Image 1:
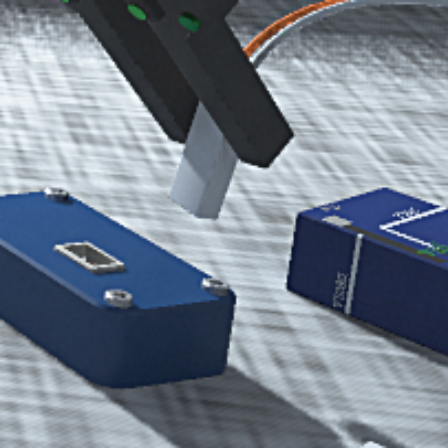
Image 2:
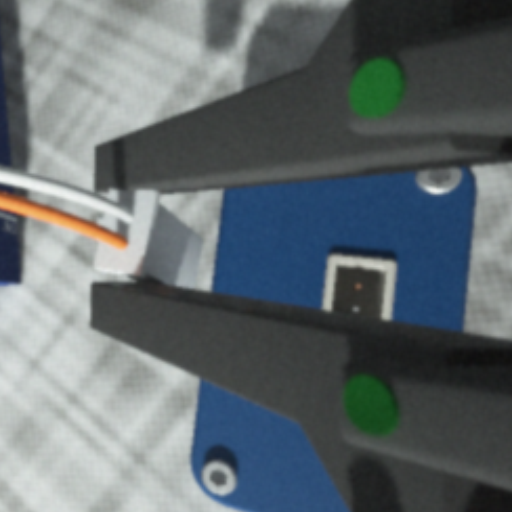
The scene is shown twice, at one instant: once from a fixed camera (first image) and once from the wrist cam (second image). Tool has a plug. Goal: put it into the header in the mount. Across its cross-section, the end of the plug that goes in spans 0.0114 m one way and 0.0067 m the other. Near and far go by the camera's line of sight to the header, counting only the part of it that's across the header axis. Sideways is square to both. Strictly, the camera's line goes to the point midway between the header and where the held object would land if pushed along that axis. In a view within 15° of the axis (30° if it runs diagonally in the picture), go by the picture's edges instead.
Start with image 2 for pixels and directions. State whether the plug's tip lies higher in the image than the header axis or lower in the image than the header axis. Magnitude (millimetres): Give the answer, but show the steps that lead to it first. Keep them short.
Tip at (180, 265), header at (357, 297)
Gap along the axis ≈ 9.8 mm
Pushed straight in, it lands at (188, 269)
Its miss has a component of 32.7 px up in the image
Scale that way ≈ 5.37 px/mm
Offset = 32.7 / 5.37 = 6.1 mm
Answer: 6.1 mm higher
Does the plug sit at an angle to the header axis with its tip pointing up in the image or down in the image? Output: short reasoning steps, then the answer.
Tip at (180, 265)
20 mm back along its center line: (144, 242)
If it were straight, that would be at (159, 256)
The difference has a component of 14.8 px up in the image
At about 6.2 px/mm, that's 14.8 / 6.2 = 2.4 mm
Its tail end leans asin(2.4 / 20) = 7° that way, so its tip points down in the image
Answer: Down
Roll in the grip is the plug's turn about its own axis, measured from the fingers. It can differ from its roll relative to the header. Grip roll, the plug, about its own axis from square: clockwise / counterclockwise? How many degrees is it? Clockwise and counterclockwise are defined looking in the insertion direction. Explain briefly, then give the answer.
Across its tip, its midline runs from (174, 295) to (185, 236)
Square in the fingers, that would run from (177, 295) to (182, 235)
So it's rolled about 6° clockwise
Answer: 6° clockwise
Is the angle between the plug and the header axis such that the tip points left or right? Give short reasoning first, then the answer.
Tip at (180, 265)
20 mm back along its center line: (144, 242)
If it were straight, that would be at (159, 256)
The difference has a component of 14.3 px left
At about 6.55 px/mm, that's 14.3 / 6.55 = 2.2 mm
Its tail end leans asin(2.2 / 20) = 6° that way, so its tip points right
Answer: Right
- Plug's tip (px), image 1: (192, 208)
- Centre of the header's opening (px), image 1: (89, 254)
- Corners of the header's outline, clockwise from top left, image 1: (61, 246), (86, 243), (118, 263), (93, 266)
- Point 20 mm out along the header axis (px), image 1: (100, 175)
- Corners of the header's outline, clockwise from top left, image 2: (336, 260), (387, 266), (380, 335), (329, 327)
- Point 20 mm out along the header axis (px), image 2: (367, 293)
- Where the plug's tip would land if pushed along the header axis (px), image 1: (187, 245)
